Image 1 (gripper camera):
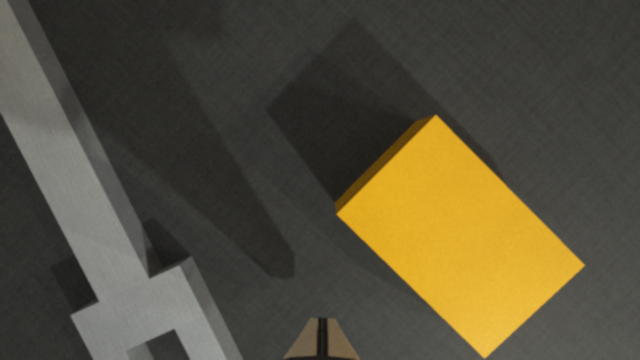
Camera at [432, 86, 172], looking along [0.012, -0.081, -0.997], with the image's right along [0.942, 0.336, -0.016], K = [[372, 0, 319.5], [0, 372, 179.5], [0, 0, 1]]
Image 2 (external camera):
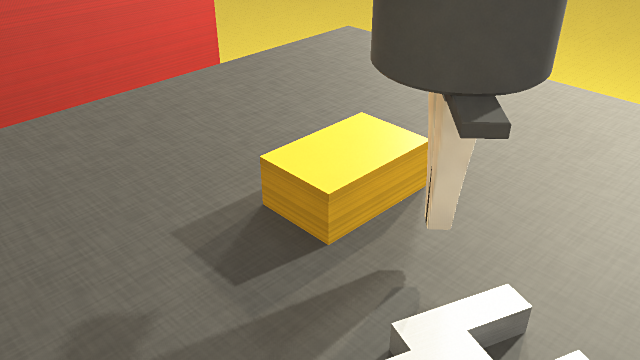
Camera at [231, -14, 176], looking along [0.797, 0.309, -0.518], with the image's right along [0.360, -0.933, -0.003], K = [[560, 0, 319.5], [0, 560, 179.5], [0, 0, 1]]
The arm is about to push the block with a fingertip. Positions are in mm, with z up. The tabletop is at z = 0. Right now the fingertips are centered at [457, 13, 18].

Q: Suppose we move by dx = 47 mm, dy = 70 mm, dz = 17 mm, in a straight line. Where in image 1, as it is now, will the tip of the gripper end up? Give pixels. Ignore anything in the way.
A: [505, 223]

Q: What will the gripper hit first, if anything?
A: The block
